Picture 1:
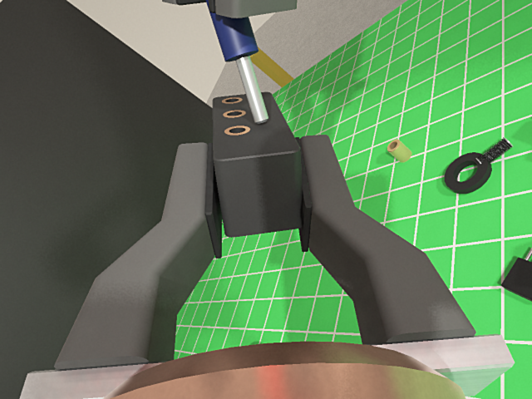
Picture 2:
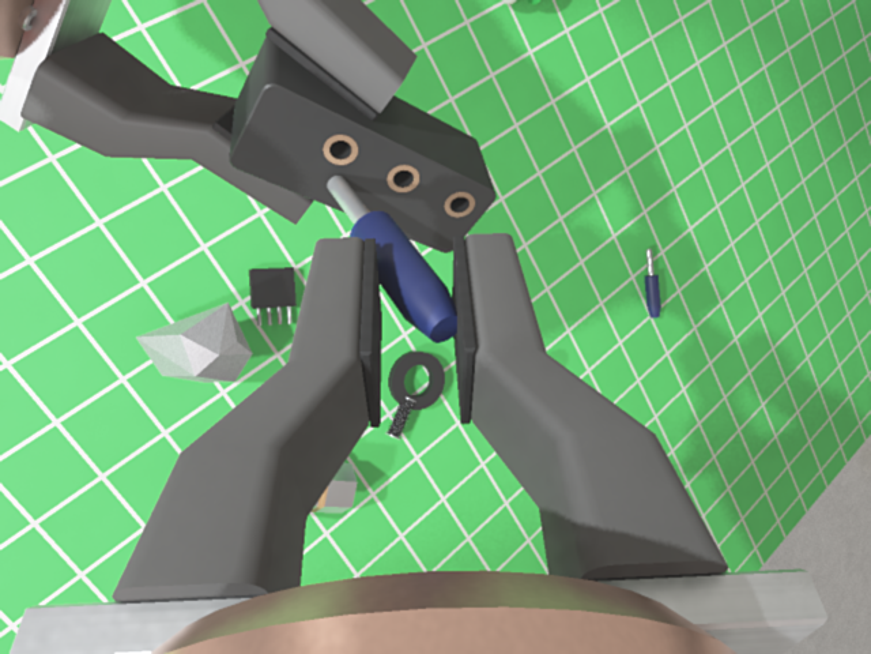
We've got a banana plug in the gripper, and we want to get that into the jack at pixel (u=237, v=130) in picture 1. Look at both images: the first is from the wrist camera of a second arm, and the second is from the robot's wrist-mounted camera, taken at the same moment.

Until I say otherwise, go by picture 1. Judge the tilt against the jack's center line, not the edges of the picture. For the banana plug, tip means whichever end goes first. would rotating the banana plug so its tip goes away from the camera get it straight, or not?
yes
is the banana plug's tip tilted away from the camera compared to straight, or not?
no
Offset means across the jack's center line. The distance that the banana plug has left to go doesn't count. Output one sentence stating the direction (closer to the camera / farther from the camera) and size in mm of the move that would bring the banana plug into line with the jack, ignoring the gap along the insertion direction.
Move it 2.7 mm closer to the camera.
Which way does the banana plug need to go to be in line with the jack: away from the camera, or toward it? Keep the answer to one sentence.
It needs to go toward the camera.
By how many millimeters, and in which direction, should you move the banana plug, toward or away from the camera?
2.7 mm toward the camera
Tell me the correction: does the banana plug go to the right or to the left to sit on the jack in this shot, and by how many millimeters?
To the left, 7.0 millimeters
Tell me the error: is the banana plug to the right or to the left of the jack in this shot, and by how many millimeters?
To the right, 7.0 millimeters
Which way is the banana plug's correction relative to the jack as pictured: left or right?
Left
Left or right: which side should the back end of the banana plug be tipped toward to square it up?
Right
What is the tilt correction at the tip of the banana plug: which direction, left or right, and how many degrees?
Left, 12°
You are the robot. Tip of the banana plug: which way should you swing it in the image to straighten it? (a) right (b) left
b
